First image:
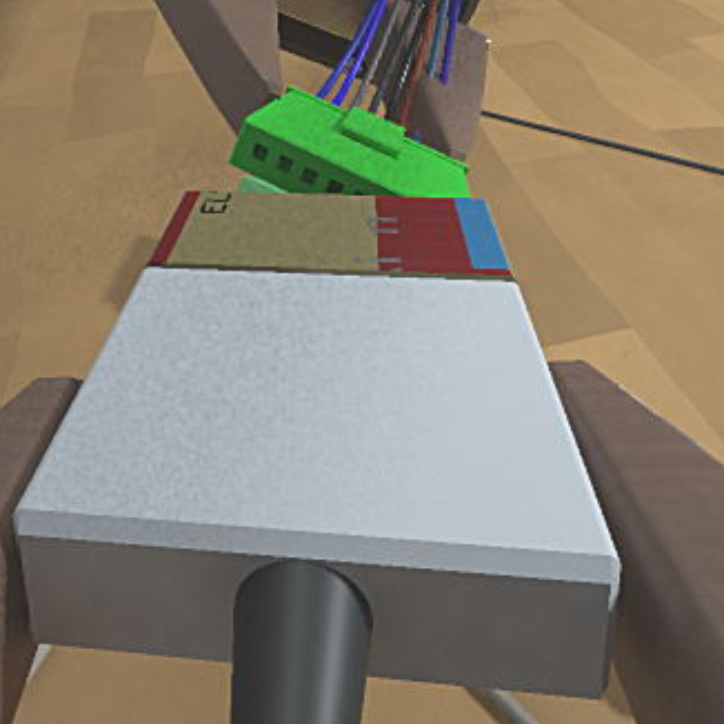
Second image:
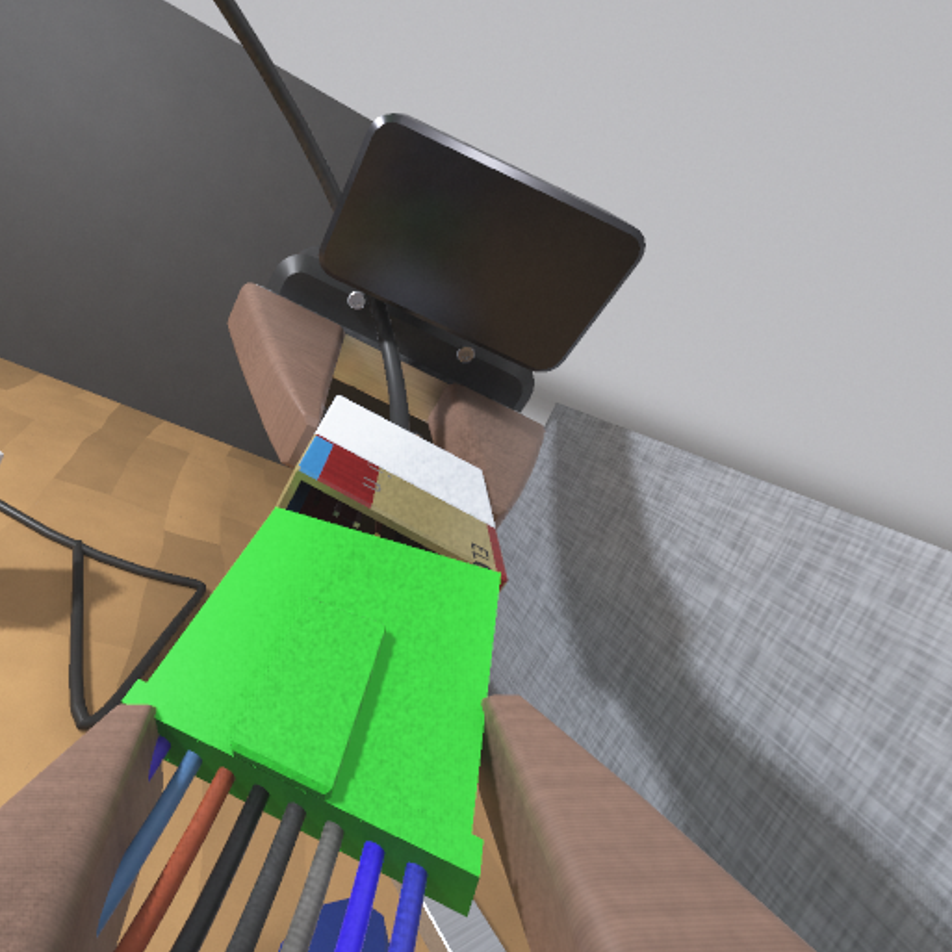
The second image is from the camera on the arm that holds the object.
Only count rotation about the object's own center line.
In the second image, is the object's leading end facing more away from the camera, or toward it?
Away
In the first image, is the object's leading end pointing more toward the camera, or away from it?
Toward
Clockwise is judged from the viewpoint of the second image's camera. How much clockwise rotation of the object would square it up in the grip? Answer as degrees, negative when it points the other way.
-1
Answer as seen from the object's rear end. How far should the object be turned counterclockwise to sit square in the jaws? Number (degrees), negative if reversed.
1
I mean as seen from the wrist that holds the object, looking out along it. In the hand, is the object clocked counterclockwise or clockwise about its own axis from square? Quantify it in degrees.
1° clockwise
